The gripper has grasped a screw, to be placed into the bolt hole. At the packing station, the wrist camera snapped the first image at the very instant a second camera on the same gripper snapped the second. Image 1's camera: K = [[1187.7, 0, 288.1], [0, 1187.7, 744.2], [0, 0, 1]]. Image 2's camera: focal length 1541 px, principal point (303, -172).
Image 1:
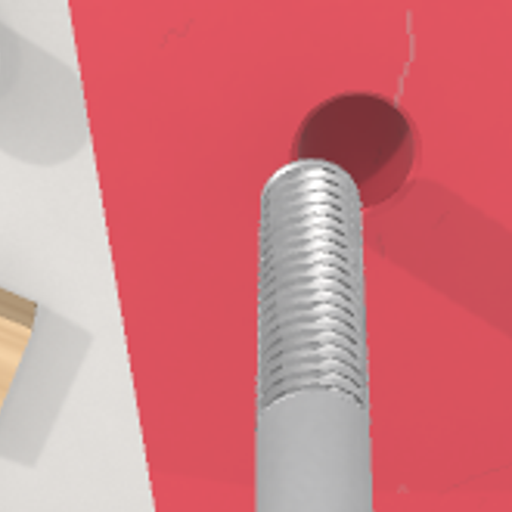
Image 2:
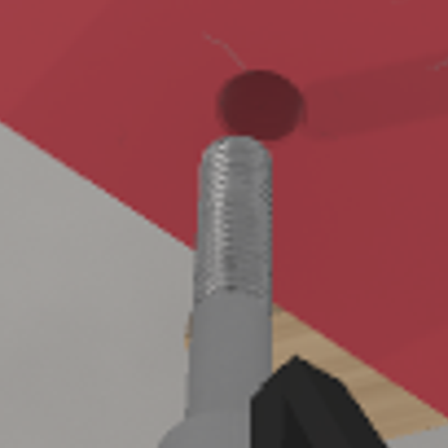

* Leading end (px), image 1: (310, 201)
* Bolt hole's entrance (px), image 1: (356, 158)
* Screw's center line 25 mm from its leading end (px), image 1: (313, 448)
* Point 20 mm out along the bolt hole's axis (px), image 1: (365, 310)
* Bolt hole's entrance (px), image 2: (261, 109)
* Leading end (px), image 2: (237, 161)
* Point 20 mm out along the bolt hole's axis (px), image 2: (240, 221)
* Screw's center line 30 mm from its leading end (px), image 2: (229, 374)
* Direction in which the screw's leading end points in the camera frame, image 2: [-0.02, -0.47, 0.88]
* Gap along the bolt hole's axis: 5.6 mm
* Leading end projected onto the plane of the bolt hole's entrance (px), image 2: (242, 132)
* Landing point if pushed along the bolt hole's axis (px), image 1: (309, 162)

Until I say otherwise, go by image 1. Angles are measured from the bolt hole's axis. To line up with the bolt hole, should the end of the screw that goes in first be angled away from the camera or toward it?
away

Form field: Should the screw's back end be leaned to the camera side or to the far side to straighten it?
The back end should be leaned 7° to the camera side.

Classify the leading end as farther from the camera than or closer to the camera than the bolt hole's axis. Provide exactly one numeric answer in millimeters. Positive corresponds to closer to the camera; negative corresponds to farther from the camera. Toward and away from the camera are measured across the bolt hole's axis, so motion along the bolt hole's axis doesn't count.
-0.1
